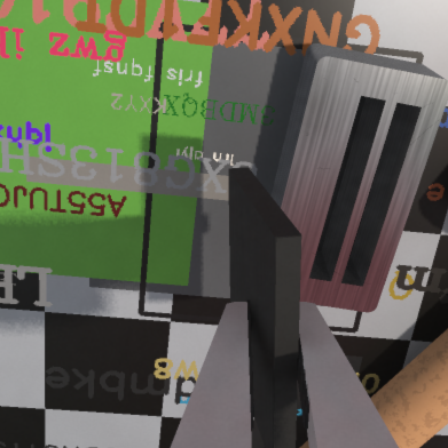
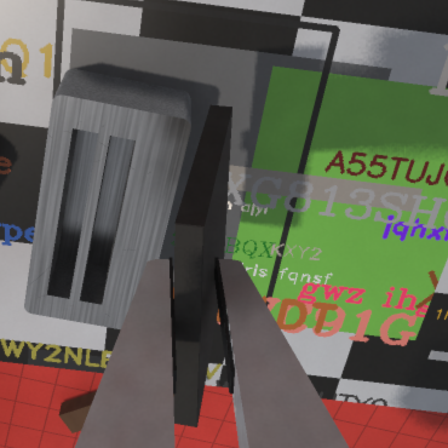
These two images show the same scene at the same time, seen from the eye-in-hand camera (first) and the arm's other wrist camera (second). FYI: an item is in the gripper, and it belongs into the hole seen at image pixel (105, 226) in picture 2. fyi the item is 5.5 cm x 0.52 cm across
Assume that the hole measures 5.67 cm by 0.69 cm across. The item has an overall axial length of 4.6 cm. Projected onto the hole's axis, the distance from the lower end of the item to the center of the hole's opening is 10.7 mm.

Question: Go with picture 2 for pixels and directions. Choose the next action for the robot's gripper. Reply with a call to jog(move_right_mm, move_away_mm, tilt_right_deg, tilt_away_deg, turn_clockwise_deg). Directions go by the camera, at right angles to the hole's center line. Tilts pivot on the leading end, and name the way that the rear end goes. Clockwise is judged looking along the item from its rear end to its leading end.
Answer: jog(-29.5, 17.0, 10, -5, 11)
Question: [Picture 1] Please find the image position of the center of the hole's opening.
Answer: (345, 194)
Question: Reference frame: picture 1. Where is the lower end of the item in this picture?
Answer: (238, 263)
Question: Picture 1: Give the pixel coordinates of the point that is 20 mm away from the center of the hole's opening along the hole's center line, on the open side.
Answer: (360, 226)
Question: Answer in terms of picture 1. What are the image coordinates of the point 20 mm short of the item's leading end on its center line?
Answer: (256, 298)
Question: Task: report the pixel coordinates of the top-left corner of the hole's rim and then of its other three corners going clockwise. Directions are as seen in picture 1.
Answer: (360, 95), (386, 100), (331, 281), (308, 278)
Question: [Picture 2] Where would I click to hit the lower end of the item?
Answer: (217, 201)
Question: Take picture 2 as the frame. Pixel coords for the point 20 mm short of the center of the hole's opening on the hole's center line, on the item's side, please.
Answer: (97, 270)
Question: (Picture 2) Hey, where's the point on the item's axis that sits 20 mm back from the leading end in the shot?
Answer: (206, 251)
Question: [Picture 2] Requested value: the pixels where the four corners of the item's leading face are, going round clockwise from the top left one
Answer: (210, 104), (232, 106), (222, 283), (204, 280)
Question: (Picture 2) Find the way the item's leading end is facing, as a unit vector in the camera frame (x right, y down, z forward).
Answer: [0.20, -0.50, 0.84]
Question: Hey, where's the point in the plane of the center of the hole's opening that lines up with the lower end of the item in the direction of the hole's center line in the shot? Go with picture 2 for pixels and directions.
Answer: (215, 180)
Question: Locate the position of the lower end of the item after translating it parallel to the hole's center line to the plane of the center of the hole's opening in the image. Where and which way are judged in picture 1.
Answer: (237, 245)
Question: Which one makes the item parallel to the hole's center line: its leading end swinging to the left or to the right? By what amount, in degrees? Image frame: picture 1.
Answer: 11° right
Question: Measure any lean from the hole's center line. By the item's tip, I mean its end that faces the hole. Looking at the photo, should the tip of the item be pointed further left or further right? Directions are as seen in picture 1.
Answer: It should be pointed further right.
